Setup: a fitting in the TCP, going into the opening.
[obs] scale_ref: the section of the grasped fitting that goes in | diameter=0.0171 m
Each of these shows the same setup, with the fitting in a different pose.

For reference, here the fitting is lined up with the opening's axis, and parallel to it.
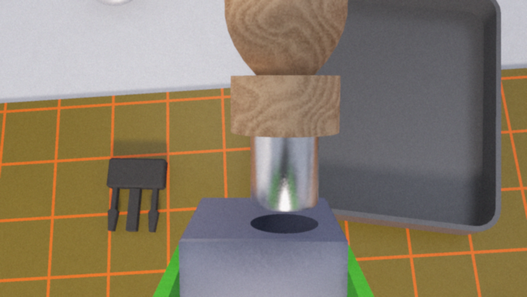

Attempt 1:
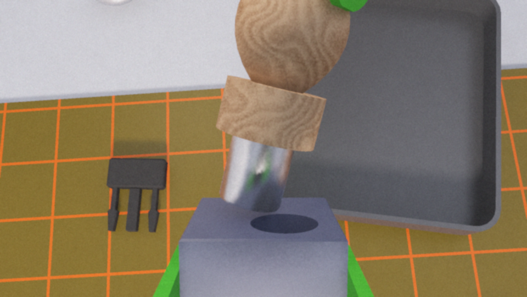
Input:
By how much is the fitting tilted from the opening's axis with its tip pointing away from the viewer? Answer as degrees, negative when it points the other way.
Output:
1
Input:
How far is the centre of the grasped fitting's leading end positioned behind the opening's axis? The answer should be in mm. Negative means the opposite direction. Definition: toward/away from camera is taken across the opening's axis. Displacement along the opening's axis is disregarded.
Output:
9.4
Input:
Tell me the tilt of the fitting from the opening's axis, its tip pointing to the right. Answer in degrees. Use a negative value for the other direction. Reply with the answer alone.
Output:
-14
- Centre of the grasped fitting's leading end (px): (249, 201)
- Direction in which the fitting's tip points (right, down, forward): [-0.23, 0.96, 0.16]

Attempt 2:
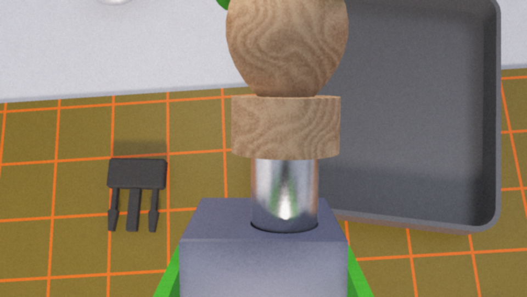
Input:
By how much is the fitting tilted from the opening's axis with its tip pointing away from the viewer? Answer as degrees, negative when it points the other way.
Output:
0
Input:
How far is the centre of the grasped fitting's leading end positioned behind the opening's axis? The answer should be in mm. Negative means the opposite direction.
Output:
0.0
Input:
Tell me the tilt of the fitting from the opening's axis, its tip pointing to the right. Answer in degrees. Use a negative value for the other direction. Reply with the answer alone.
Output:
0
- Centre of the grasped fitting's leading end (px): (284, 222)
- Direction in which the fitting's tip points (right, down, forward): [-0.01, 0.99, 0.14]

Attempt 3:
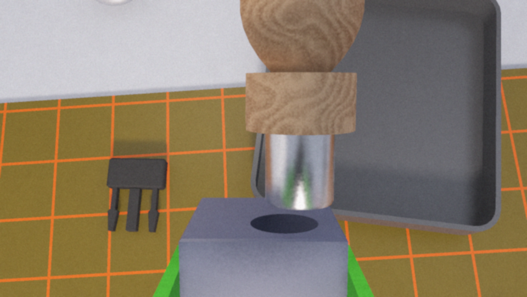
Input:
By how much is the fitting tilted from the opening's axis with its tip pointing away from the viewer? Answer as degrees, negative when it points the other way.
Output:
0
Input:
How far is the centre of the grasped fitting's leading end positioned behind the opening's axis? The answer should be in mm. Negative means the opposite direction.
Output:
-0.8
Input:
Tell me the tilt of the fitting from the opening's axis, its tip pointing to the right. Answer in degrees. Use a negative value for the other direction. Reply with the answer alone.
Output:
0
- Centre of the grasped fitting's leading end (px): (299, 201)
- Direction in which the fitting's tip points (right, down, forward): [0.00, 0.99, 0.14]

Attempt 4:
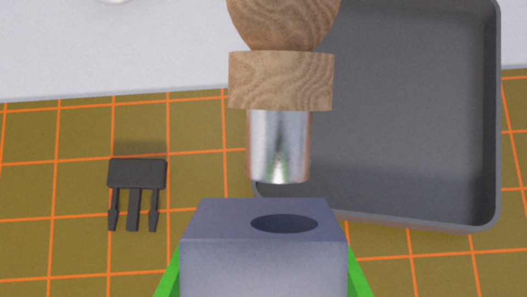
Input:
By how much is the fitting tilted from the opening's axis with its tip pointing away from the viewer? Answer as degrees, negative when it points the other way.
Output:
-1
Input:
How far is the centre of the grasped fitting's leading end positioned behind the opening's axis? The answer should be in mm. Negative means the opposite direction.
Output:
5.3
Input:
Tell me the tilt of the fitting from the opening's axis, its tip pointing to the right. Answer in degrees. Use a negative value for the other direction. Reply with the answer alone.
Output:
-2
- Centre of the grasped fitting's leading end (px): (277, 177)
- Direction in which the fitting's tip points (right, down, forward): [-0.03, 0.99, 0.13]

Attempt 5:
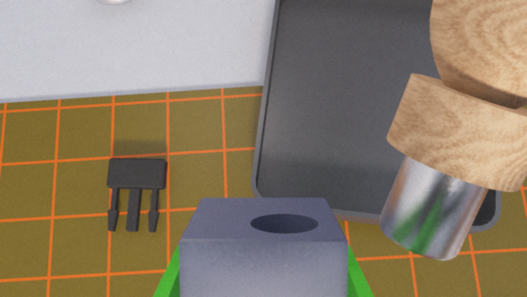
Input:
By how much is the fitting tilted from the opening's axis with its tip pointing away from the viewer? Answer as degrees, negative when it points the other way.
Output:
7
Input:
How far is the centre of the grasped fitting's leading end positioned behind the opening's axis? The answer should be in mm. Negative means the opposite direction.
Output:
-15.8
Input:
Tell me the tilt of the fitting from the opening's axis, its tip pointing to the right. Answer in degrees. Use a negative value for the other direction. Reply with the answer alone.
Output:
-18
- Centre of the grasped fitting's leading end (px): (416, 238)
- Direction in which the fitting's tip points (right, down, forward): [-0.29, 0.91, 0.29]

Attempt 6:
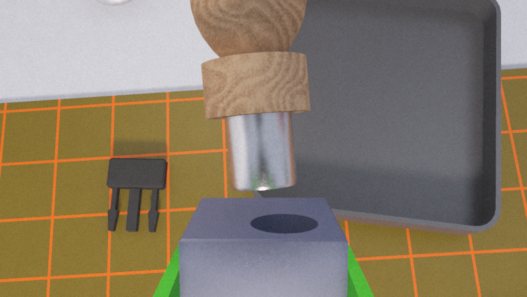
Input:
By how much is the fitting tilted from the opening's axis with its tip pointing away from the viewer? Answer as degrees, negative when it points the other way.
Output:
-6
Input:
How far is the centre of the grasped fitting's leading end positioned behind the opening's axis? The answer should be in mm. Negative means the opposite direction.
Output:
1.8
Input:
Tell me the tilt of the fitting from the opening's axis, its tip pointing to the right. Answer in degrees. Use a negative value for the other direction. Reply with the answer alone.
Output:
5
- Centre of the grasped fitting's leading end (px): (264, 186)
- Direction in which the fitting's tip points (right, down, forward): [0.09, 1.00, 0.03]

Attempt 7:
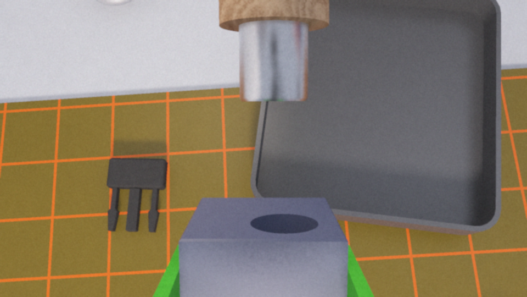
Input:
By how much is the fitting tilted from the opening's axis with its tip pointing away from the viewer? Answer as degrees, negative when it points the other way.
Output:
-2
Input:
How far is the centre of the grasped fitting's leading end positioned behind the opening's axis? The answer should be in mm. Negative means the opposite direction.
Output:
0.6
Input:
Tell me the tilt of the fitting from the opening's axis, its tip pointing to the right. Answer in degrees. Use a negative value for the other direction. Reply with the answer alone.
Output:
0
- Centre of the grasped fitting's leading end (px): (274, 101)
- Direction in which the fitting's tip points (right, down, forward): [0.01, 1.00, 0.10]
